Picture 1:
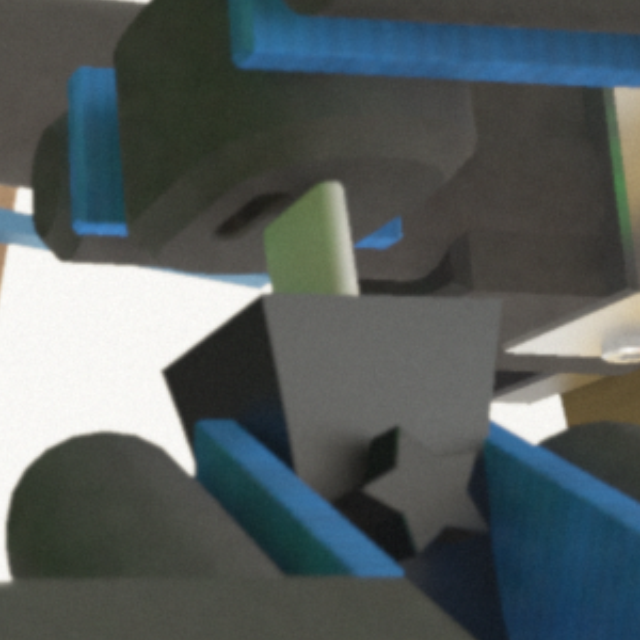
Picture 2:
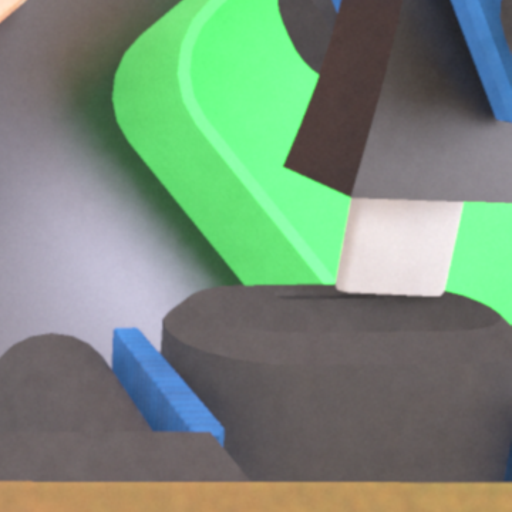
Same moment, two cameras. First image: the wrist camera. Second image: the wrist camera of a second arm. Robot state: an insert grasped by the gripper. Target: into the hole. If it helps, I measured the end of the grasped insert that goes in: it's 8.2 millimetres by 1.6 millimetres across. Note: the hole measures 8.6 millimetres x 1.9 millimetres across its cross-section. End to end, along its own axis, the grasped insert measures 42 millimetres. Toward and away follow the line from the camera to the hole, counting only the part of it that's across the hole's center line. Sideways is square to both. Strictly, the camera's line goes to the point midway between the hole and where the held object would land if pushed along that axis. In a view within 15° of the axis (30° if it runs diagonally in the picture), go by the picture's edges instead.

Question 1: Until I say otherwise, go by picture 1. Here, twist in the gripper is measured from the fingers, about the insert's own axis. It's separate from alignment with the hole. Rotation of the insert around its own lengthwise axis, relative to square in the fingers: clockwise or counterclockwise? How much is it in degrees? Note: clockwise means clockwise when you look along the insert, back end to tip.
clockwise, 9 degrees
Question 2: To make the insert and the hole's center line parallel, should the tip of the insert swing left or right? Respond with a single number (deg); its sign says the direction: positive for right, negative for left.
+1
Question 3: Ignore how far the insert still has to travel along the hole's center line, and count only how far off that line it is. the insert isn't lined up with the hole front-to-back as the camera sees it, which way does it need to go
back, away from the camera
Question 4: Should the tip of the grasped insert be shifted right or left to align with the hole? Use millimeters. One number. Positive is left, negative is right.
+3.2
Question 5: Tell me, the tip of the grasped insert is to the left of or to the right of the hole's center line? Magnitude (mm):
right, 3.2 mm
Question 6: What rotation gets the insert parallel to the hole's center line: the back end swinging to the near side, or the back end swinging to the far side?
far side
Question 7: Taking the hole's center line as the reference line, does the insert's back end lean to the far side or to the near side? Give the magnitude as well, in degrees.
near side, 3 degrees
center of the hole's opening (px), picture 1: [247, 217]
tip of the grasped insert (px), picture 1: [301, 208]
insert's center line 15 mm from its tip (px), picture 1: [332, 434]
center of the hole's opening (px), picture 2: [330, 294]
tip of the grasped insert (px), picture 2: [388, 291]
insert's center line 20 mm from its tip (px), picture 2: [439, 35]
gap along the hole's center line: 0.7 mm
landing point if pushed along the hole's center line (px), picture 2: [387, 299]
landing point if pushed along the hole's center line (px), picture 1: [300, 197]
